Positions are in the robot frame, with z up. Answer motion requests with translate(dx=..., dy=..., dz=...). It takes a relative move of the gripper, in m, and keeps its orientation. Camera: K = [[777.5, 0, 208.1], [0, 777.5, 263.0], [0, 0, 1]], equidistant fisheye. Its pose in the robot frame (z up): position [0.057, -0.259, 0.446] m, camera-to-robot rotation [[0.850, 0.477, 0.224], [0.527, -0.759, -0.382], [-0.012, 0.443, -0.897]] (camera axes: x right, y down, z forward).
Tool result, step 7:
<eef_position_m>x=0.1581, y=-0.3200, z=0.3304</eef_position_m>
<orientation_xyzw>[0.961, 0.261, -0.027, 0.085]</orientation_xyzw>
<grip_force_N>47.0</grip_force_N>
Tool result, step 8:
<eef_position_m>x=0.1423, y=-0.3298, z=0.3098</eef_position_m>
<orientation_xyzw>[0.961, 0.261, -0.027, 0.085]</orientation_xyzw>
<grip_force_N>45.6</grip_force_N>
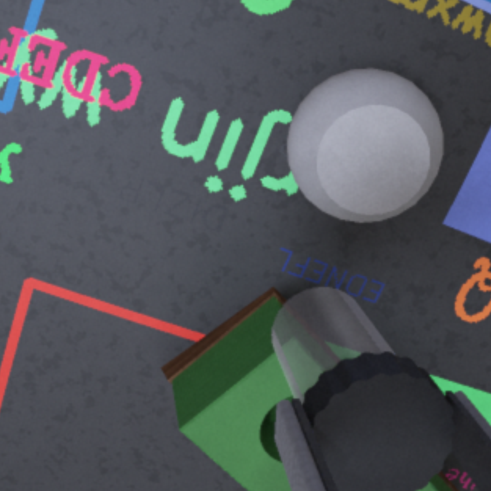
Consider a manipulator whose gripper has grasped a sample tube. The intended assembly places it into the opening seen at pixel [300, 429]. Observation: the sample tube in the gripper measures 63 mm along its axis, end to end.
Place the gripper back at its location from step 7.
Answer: translate(dx=0.0158, dy=0.0098, dz=0.0206)
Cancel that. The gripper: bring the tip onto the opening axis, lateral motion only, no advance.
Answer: translate(dx=0.0251, dy=-0.0376, dz=0.0047)
